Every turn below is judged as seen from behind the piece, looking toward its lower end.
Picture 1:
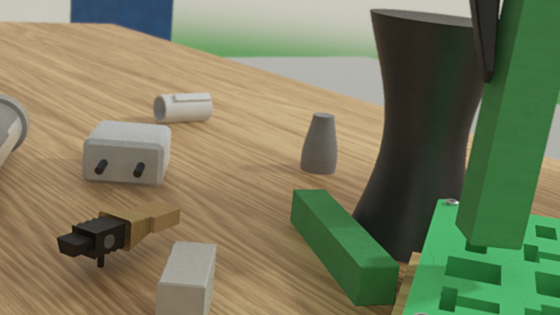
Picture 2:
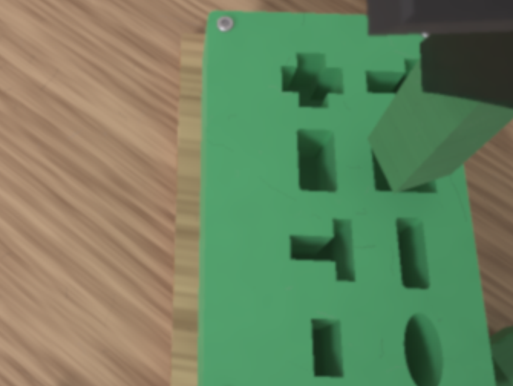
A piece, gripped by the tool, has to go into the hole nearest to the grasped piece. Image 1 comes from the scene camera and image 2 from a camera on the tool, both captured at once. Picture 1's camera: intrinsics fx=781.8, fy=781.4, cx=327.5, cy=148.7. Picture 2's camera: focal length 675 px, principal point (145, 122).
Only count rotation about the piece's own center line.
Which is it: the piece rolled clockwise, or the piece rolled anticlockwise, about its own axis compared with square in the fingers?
Anticlockwise

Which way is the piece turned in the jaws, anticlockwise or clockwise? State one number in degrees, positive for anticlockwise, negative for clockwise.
14
